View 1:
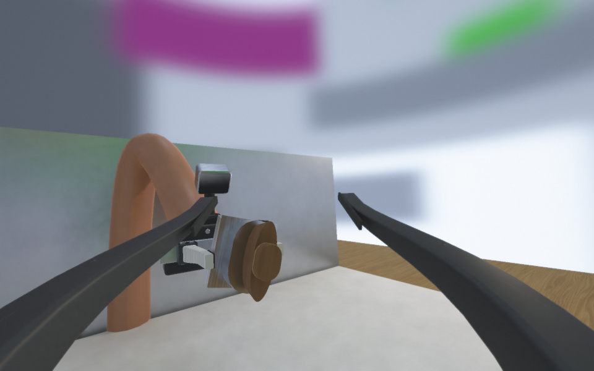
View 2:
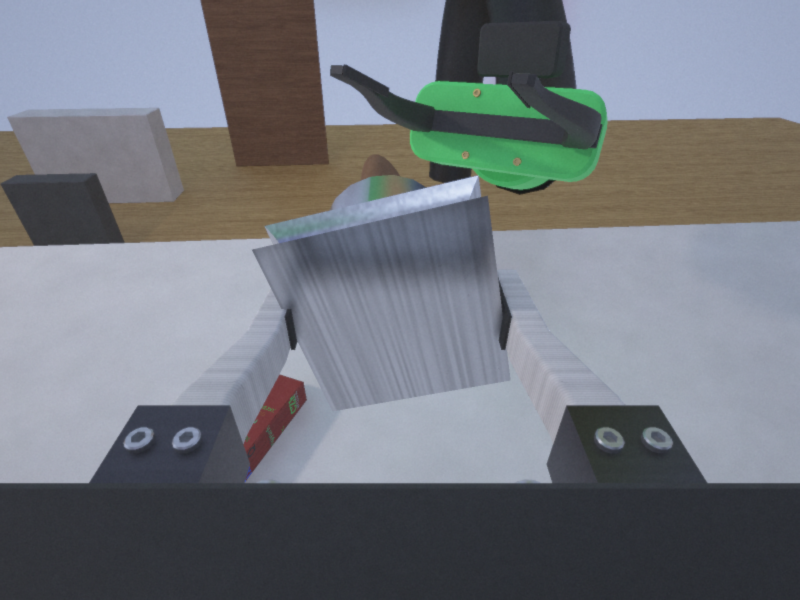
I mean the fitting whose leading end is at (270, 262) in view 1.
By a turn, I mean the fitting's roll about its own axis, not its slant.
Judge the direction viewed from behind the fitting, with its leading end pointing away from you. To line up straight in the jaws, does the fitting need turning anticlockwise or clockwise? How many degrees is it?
Clockwise, 14°
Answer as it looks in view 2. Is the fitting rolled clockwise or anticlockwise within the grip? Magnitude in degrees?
Anticlockwise, 14°
